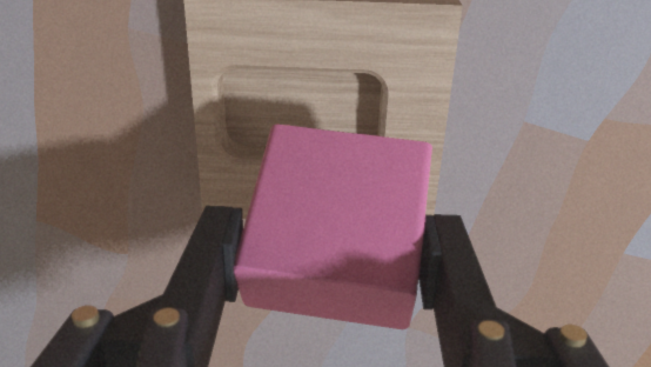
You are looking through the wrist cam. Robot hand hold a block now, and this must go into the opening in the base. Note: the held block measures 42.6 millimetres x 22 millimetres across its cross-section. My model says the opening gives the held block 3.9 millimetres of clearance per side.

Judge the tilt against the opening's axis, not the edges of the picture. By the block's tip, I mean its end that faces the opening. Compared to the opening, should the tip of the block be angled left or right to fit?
Left.
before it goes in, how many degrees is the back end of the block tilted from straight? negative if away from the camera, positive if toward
-27.1°
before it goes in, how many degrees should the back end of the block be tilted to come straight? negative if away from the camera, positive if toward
+27.1°
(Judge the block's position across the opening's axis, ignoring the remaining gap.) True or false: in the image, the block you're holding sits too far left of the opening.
False
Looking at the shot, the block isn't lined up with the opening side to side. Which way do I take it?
Left
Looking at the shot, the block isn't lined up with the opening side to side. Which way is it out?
Right
